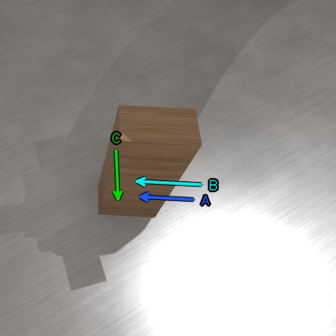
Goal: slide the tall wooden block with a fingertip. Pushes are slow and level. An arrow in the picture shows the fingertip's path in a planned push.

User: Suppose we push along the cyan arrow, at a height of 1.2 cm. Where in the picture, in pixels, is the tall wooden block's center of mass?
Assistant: (139, 169)

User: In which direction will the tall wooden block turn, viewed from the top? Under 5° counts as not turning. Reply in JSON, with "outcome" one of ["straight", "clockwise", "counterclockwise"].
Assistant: {"outcome": "counterclockwise"}
